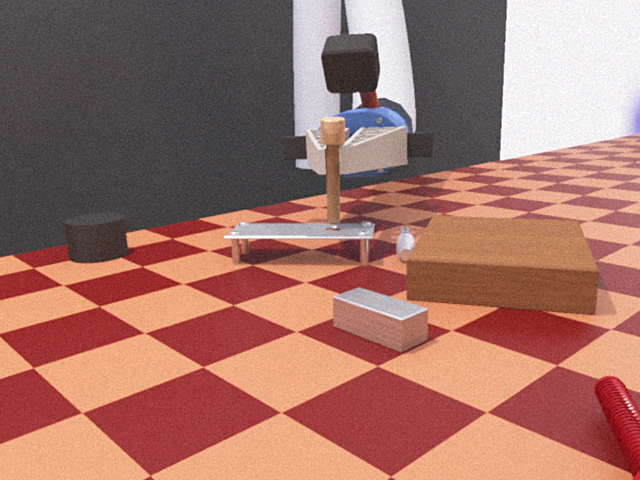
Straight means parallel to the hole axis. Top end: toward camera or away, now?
toward
